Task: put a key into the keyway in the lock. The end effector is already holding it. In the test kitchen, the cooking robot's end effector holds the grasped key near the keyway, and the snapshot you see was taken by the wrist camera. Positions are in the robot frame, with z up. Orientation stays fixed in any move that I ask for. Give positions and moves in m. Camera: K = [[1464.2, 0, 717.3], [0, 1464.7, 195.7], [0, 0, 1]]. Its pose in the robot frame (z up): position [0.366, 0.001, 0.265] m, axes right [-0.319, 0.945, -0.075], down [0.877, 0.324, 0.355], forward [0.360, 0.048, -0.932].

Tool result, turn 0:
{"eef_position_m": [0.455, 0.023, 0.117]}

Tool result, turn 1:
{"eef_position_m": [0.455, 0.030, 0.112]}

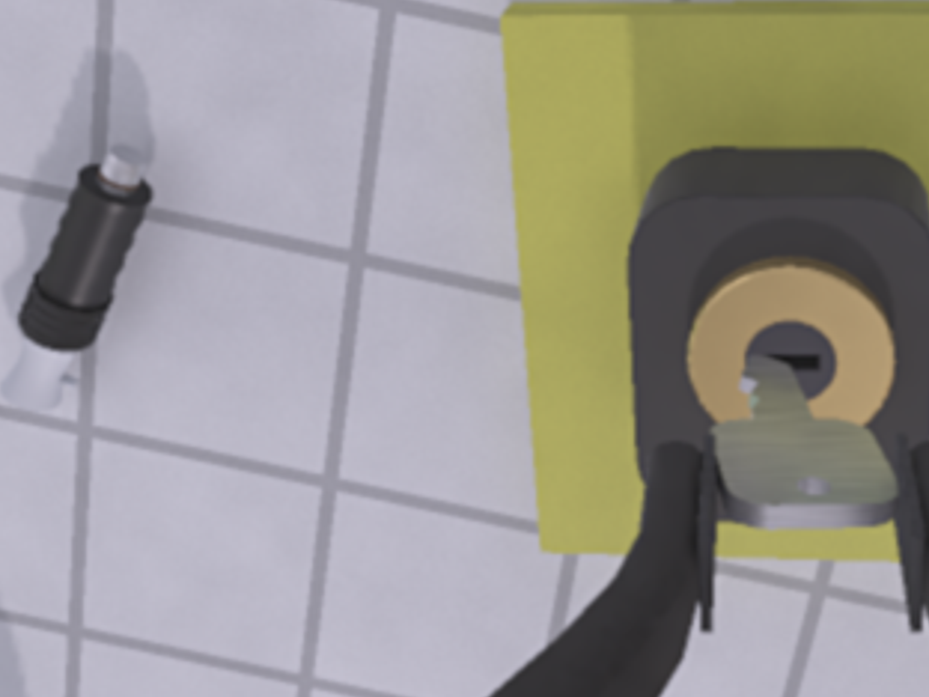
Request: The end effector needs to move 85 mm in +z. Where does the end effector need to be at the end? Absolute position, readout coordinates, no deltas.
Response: [0.455, 0.030, 0.197]

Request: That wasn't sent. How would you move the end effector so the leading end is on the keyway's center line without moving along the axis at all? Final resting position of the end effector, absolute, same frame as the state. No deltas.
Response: [0.462, 0.037, 0.112]

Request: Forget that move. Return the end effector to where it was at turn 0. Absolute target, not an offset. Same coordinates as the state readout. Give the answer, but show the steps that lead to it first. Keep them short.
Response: Now at [0.455, 0.030, 0.112]
Move by [0.000, -0.007, 0.005]
x: 0.455 + 0.000 = 0.455
y: 0.030 - 0.007 = 0.023
z: 0.112 + 0.005 = 0.117
So: [0.455, 0.023, 0.117]
